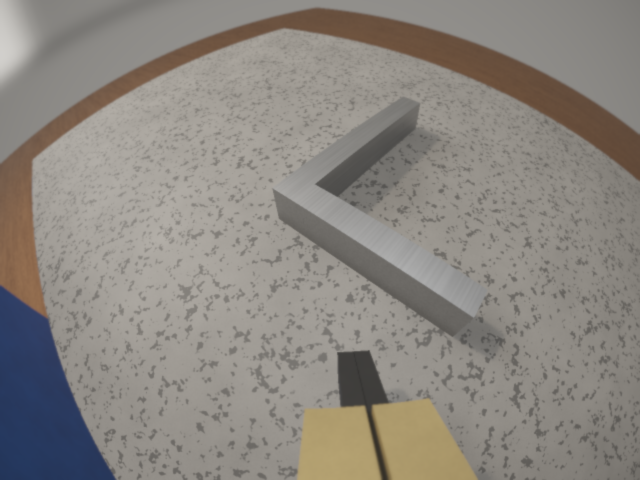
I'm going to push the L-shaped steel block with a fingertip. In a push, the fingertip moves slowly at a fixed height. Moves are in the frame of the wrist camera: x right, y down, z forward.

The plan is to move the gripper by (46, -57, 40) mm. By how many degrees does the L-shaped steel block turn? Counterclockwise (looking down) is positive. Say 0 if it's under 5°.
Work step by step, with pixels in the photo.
The push goes from (353, 363) to (426, 235).
In the photo, it goes mostly up.
The center of mass is at (369, 185). Projected to the push's height, it's at (369, 177).
The push's line passes right of the center of mass.
Pushing up, right of the center of mass, turns it counterclockwise.
Answer: 17

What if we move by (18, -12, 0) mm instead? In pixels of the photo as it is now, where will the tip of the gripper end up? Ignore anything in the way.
(394, 337)

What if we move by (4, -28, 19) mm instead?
(358, 294)

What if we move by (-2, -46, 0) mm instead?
(350, 261)

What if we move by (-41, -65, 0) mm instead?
(258, 214)
